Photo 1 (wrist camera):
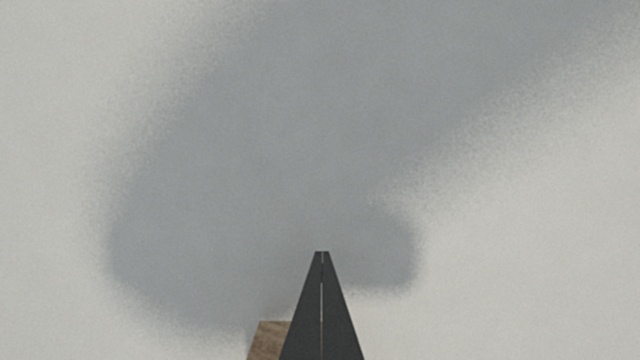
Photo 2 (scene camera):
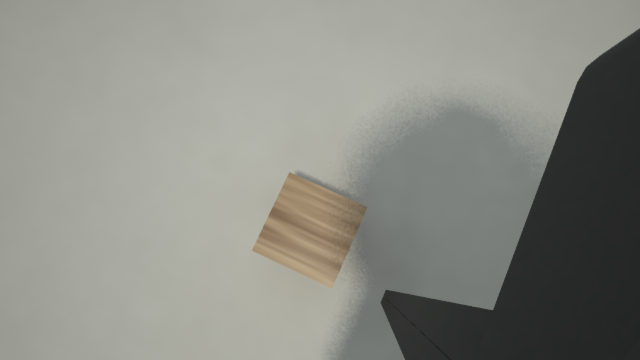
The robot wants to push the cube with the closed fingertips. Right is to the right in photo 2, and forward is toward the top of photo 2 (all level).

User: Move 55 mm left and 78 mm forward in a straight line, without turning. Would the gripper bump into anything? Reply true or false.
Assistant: true
